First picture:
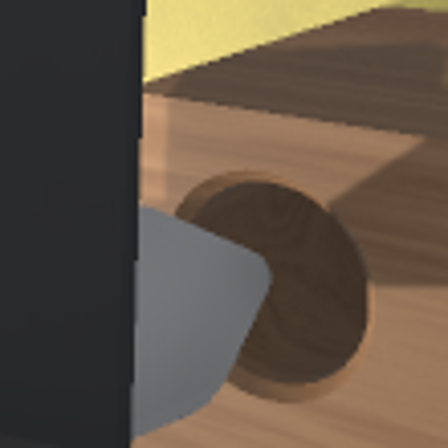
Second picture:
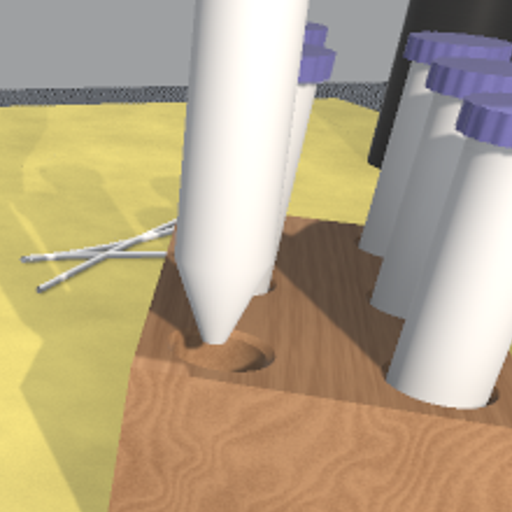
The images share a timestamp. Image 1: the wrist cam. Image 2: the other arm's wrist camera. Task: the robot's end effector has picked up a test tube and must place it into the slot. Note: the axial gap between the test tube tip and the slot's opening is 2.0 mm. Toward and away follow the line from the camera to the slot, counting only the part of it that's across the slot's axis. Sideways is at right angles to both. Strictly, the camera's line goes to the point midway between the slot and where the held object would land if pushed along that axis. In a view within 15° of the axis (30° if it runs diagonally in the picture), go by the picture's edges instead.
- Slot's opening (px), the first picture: (262, 287)
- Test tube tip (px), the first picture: (246, 275)
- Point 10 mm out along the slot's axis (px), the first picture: (207, 313)
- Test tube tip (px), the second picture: (214, 340)
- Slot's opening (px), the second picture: (220, 348)
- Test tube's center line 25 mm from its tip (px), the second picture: (225, 238)
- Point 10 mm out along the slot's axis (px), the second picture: (228, 310)
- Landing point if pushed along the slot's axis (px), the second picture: (212, 347)
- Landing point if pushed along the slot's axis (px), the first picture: (257, 270)

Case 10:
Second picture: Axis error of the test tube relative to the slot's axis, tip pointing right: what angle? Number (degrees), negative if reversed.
5

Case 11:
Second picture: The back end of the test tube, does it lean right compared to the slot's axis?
No

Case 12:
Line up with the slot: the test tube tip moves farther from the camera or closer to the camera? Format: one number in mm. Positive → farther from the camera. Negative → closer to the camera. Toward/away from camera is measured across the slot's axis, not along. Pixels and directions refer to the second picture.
0.7

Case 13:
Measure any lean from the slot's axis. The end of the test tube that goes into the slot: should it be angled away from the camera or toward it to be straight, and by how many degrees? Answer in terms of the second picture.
Away from the camera, 3°

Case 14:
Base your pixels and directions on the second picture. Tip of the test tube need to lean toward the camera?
No
